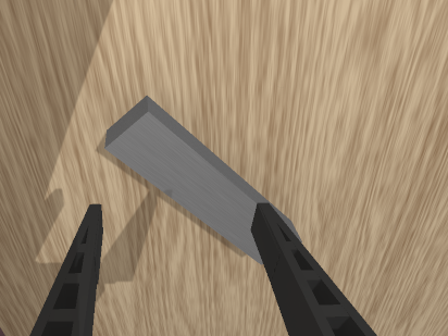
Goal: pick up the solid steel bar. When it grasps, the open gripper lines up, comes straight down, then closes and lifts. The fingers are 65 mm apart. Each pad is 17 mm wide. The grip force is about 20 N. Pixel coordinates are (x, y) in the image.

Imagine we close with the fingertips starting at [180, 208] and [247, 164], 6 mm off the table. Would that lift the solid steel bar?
Yes
